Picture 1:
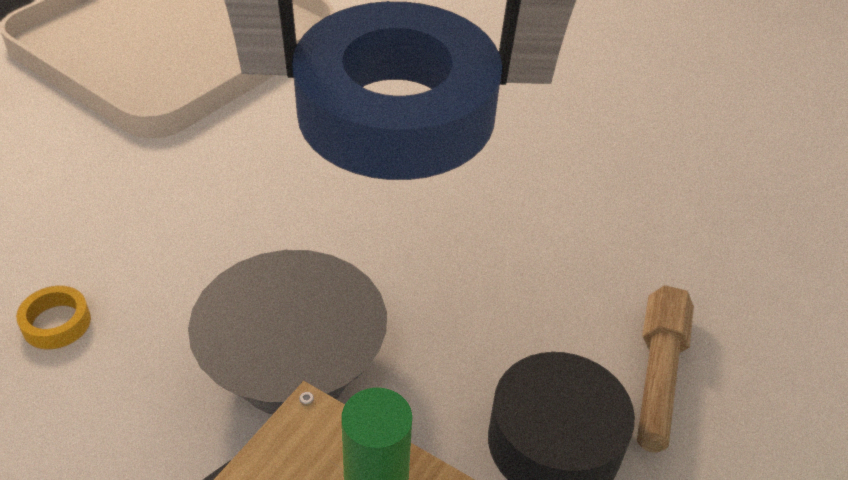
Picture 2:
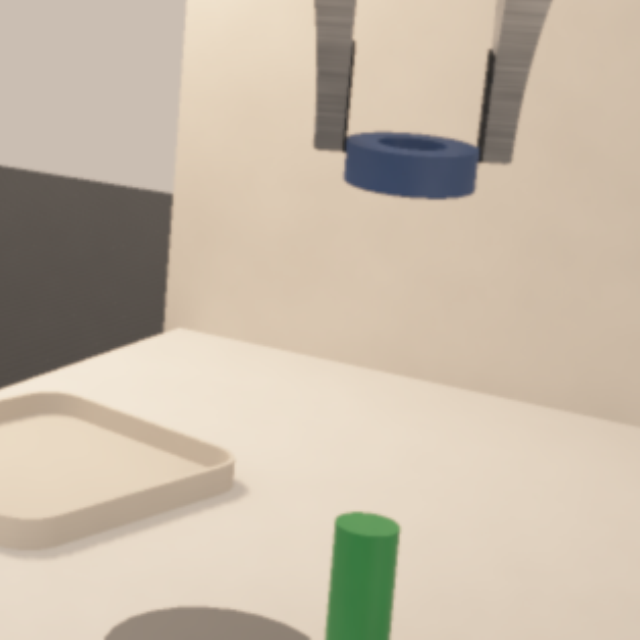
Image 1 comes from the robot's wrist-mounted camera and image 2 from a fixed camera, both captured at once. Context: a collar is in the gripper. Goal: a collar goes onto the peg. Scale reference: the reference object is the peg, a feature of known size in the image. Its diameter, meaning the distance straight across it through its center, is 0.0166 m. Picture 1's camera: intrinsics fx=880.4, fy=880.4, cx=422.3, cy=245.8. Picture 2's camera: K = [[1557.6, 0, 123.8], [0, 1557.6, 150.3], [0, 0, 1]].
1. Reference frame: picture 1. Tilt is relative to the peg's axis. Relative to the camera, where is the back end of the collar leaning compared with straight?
Toward the camera

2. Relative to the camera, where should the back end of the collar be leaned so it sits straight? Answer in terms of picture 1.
Away from the camera

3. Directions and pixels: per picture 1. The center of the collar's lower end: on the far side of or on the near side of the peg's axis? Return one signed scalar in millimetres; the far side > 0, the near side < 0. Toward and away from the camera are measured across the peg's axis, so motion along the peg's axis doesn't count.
0

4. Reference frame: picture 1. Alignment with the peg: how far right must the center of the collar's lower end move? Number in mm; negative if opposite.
-3

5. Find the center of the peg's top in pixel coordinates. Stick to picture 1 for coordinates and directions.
(376, 416)

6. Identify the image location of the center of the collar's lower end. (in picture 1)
(396, 112)

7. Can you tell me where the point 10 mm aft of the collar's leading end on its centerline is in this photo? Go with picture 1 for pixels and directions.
(397, 62)

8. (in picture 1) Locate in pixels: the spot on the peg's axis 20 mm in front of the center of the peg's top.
(377, 364)

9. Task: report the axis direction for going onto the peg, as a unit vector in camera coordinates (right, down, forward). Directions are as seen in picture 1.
[-0.04, 0.70, 0.71]

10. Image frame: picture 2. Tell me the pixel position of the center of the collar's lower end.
(408, 185)

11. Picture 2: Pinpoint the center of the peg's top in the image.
(367, 523)

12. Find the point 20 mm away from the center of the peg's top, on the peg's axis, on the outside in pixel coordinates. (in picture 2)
(374, 448)

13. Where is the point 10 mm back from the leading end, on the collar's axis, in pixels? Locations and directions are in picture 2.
(412, 145)

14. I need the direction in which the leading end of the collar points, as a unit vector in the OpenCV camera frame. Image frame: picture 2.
[-0.06, 0.98, 0.19]

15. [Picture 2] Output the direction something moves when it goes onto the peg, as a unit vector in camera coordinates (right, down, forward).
[-0.06, 0.99, 0.13]

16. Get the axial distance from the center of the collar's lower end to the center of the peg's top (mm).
87 mm

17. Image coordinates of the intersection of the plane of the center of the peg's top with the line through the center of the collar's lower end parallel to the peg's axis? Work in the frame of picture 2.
(378, 524)

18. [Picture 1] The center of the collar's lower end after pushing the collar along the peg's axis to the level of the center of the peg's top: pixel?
(388, 415)
